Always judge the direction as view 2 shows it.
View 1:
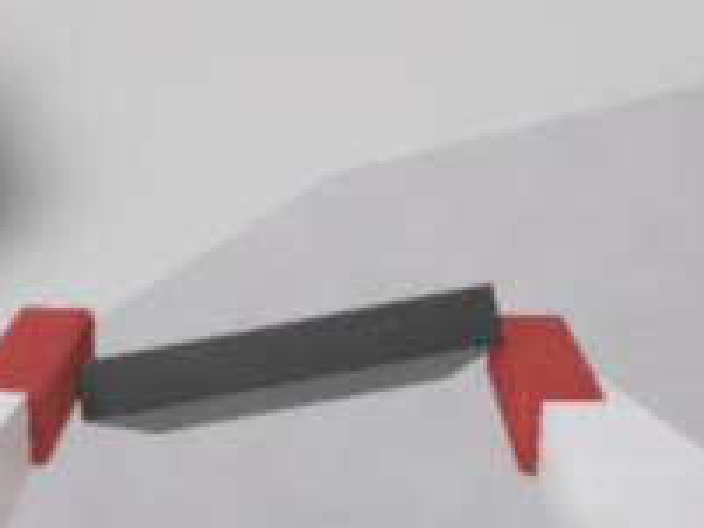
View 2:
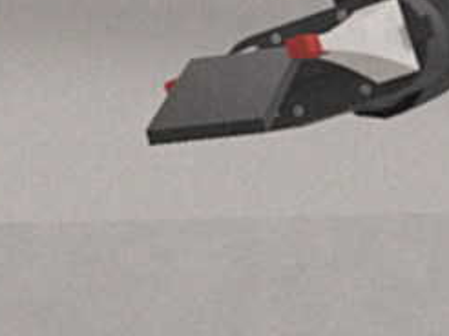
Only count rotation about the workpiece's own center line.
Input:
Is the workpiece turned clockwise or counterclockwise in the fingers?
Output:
Clockwise
